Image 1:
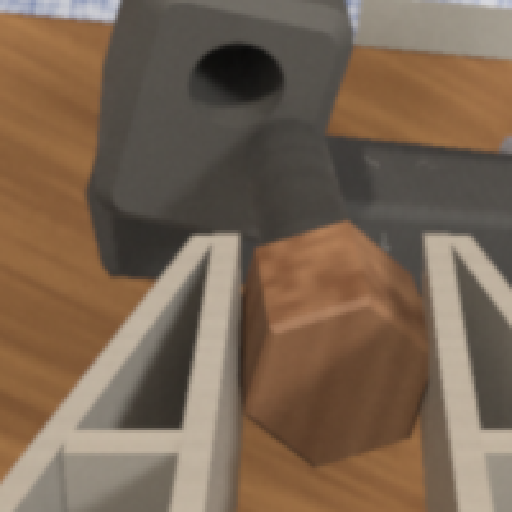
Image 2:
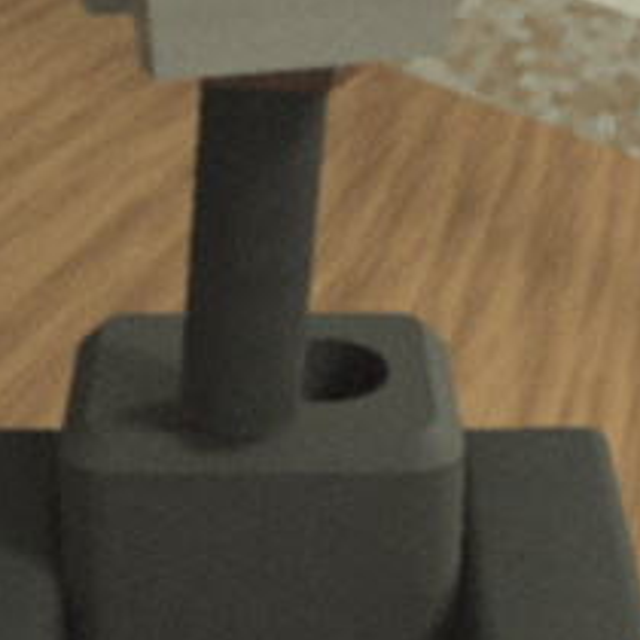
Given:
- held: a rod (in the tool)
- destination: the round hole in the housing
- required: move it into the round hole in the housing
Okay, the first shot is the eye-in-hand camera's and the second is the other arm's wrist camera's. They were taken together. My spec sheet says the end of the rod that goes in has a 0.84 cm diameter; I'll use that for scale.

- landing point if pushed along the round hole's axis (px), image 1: (285, 150)
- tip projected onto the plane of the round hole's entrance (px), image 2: (239, 416)
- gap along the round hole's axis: 1 mm
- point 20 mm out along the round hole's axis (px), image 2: (327, 111)
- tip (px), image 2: (239, 403)
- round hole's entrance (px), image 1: (236, 85)
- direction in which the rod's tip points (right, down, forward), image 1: [-0.14, -0.31, 0.94]
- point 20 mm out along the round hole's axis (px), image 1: (247, 197)
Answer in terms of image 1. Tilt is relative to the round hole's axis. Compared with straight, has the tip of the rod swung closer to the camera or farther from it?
farther
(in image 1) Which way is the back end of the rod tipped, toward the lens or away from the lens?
Toward the lens
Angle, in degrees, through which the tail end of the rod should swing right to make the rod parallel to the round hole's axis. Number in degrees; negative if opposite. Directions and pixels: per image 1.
-3
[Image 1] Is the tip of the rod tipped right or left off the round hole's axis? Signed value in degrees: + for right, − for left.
-3
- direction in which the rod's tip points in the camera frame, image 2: [-0.08, 0.94, 0.32]
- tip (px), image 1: (285, 155)
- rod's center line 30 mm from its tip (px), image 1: (328, 328)
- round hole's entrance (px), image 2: (323, 369)
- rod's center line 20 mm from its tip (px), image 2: (260, 135)
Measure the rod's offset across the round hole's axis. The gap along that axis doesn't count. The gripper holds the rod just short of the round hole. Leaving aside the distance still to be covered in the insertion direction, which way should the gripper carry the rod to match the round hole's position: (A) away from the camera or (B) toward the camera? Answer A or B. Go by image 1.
B
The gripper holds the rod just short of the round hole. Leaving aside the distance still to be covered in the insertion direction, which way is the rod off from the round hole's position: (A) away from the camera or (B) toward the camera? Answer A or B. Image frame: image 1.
A
